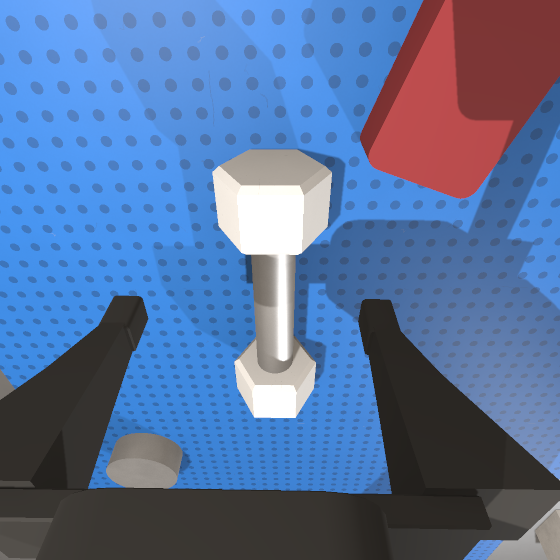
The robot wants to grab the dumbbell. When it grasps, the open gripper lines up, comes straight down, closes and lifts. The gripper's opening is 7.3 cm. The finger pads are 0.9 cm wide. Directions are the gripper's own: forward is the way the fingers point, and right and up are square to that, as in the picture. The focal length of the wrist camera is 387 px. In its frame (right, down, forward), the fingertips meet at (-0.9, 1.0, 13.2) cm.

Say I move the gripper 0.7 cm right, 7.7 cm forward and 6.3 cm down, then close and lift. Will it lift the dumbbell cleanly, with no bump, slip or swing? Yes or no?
Yes

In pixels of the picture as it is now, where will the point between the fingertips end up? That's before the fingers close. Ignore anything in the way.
(276, 300)
